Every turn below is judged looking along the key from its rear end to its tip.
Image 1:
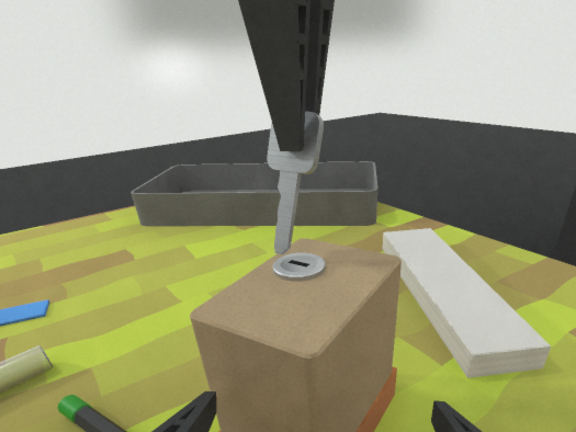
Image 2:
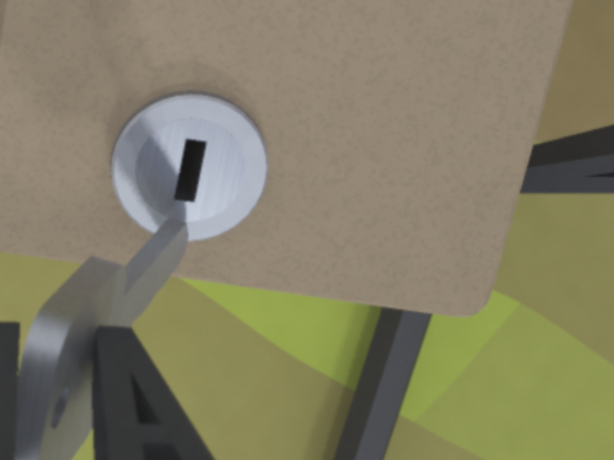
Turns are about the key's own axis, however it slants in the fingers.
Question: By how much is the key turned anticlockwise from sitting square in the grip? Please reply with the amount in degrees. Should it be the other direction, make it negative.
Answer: -7.4

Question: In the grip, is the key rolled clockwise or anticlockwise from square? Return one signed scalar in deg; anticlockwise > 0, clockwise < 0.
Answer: -7.4

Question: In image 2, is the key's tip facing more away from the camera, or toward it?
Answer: away
